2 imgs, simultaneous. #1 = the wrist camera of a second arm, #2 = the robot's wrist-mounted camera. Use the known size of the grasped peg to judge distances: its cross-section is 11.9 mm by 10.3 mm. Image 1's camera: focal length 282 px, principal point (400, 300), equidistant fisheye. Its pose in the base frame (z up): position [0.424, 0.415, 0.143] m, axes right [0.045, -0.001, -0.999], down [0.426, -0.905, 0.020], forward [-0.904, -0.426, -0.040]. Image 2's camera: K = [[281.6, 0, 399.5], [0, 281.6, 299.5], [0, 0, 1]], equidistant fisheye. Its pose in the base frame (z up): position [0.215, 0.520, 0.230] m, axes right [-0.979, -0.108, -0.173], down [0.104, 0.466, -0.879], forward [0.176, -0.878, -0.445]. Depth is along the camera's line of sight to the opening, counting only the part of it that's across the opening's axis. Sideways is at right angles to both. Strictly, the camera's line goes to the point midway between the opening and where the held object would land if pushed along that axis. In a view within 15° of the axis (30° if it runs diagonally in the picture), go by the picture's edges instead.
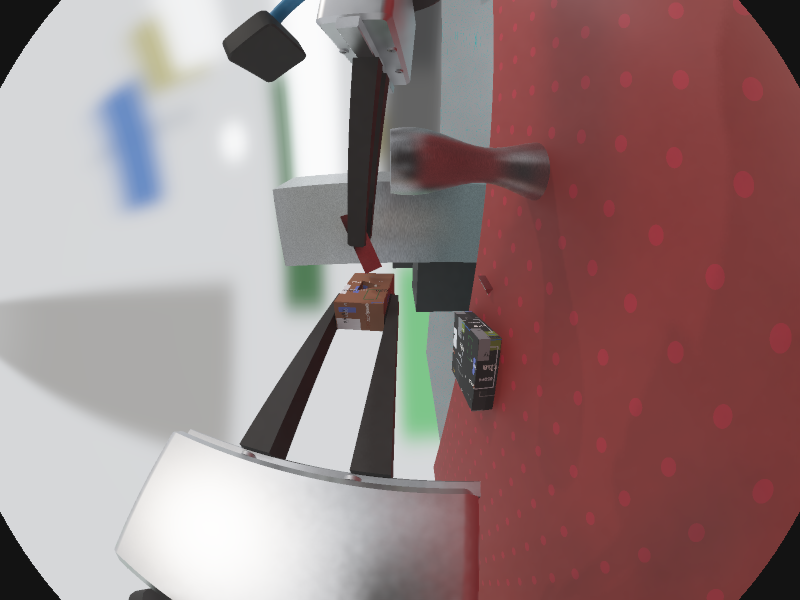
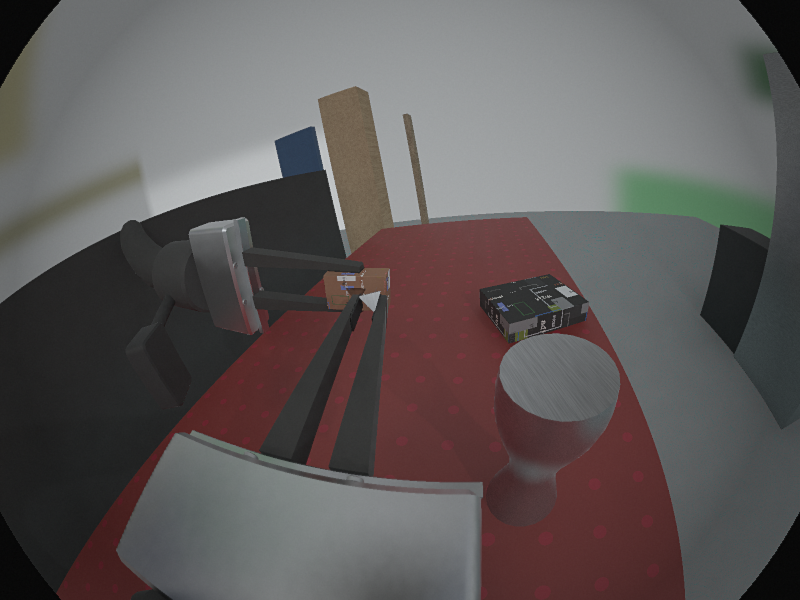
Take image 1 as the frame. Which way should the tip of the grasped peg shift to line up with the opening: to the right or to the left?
left
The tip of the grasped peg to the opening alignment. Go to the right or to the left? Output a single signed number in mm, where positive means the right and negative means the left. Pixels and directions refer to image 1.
-3.1
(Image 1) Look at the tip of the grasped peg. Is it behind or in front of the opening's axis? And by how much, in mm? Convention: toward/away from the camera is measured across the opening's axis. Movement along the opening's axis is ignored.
behind, 9.9 mm
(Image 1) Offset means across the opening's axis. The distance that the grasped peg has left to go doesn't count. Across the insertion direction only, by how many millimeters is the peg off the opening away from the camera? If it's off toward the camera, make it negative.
+9.9 mm
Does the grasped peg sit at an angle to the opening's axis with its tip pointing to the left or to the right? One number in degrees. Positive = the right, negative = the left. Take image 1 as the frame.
21
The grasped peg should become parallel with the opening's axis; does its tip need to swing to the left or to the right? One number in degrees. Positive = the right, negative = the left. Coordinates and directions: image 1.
-21
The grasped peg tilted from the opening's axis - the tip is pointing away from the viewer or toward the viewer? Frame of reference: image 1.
toward
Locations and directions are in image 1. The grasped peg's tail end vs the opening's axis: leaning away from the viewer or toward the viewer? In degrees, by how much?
away, 20 degrees
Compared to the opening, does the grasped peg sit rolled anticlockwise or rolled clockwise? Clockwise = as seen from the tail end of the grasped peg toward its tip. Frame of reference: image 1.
anticlockwise
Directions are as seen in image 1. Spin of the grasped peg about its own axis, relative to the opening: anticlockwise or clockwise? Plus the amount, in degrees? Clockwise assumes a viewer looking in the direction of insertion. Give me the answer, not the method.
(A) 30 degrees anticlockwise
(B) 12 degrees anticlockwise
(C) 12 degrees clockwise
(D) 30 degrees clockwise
B
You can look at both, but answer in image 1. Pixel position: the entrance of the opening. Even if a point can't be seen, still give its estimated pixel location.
(367, 285)
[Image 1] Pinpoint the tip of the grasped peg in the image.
(371, 271)
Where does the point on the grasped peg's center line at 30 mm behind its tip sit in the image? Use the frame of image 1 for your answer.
(351, 226)
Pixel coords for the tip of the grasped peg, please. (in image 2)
(369, 298)
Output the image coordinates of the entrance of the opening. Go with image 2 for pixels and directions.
(356, 293)
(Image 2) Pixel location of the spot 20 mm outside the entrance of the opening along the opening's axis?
(348, 308)
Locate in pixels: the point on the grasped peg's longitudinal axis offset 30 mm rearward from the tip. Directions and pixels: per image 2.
(370, 299)
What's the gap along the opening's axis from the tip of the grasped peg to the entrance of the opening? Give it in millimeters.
4.9 mm
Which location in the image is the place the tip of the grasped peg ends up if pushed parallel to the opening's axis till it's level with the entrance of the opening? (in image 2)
(371, 295)
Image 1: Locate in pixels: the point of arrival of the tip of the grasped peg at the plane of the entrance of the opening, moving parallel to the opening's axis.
(372, 279)
